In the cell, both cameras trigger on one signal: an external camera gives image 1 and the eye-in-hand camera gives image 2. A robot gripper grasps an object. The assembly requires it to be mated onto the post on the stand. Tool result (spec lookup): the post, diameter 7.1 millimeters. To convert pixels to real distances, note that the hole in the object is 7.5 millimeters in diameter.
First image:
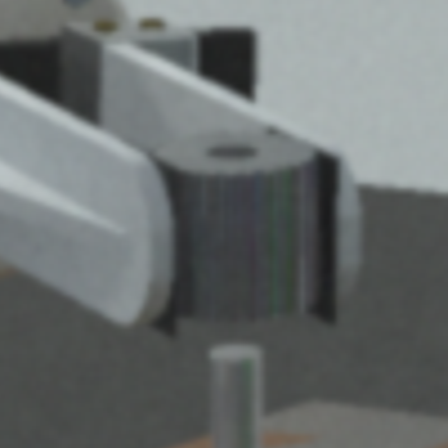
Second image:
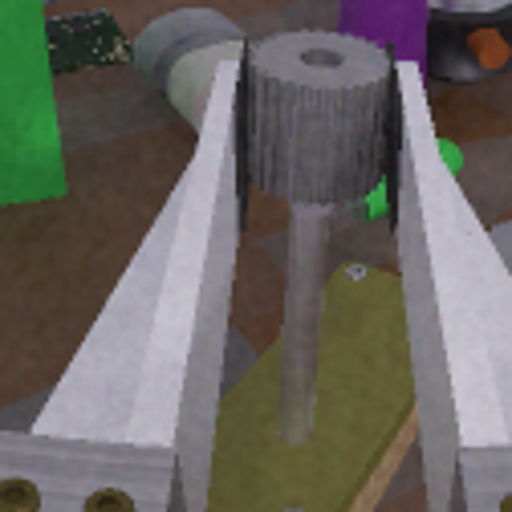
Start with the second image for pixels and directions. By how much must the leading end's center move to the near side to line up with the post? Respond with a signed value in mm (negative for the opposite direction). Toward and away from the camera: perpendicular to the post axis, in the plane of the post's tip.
0

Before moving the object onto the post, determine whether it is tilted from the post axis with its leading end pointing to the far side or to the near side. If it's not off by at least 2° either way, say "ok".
ok
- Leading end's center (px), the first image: (235, 298)
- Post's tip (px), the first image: (236, 352)
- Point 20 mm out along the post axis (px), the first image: (234, 215)
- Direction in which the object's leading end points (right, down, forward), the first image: [0.03, 0.91, 0.41]
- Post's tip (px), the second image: (310, 206)
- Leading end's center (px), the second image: (313, 169)
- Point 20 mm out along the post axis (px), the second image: (317, 107)
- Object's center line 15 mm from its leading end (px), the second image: (319, 91)
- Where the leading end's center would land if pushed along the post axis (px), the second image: (310, 207)
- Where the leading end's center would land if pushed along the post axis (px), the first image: (236, 351)

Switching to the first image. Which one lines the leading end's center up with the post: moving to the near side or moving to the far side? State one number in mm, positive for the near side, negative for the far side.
0
